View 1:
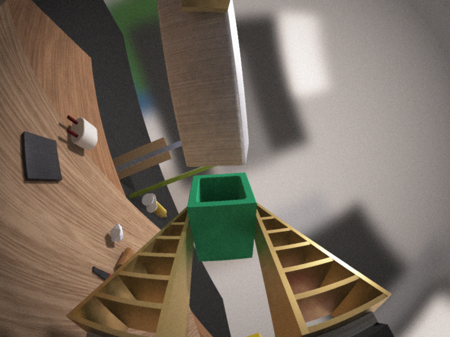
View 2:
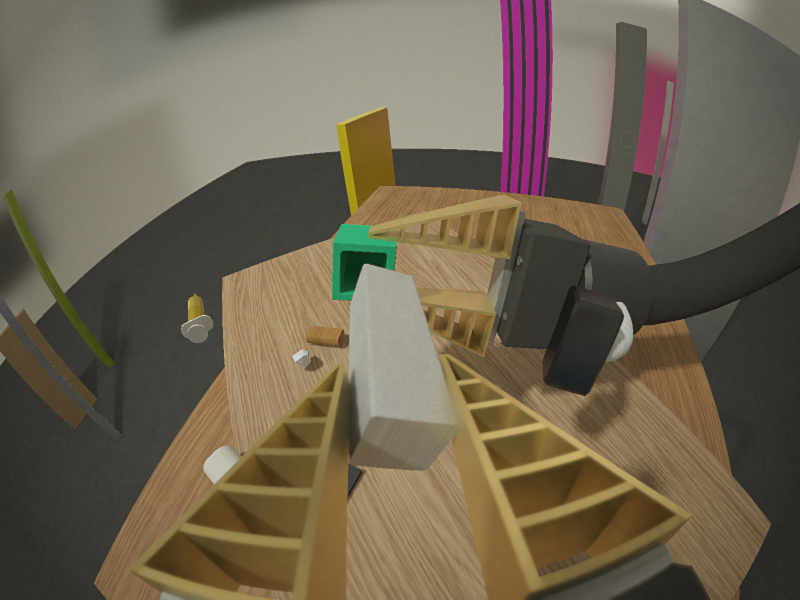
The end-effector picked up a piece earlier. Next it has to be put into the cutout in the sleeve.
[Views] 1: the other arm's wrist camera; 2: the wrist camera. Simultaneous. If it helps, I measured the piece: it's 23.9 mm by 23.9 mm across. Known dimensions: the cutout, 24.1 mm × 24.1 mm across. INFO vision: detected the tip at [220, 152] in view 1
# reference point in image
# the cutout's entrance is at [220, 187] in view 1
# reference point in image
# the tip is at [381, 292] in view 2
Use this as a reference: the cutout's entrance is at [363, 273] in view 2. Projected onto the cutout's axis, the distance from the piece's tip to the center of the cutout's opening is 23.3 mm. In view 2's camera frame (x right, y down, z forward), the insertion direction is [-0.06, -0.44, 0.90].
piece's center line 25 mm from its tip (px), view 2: [385, 323]
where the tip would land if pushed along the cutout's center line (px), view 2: [380, 273]
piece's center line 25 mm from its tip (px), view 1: [211, 95]
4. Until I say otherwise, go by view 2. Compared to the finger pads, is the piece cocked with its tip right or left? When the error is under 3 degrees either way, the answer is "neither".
neither
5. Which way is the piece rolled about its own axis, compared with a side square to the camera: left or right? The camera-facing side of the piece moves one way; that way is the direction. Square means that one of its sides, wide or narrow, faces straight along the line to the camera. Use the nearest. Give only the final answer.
right
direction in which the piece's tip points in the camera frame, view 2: [-0.11, -0.52, 0.85]
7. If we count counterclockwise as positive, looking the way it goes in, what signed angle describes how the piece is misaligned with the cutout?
-13.8°
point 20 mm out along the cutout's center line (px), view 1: [218, 152]
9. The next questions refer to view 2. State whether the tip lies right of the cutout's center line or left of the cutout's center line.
right
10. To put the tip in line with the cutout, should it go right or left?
left
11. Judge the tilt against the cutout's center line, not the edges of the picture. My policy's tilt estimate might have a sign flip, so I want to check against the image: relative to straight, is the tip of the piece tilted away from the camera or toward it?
The tip is tilted toward the camera.
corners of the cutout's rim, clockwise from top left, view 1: [199, 178], [239, 175], [246, 198], [196, 201]
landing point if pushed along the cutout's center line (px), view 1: [222, 197]
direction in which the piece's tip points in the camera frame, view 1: [0.12, 0.87, 0.48]
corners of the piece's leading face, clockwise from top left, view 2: [363, 263], [414, 276], [397, 318], [349, 307]
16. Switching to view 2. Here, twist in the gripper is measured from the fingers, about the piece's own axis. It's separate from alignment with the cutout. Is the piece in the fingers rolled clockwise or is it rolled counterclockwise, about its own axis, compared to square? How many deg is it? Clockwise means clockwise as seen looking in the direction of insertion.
22.6 degrees clockwise
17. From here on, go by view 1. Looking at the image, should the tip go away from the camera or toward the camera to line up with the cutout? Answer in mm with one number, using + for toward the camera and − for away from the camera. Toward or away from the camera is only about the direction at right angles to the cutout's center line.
-9.3
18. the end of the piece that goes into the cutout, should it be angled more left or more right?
left
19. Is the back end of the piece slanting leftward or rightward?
It slants leftward.
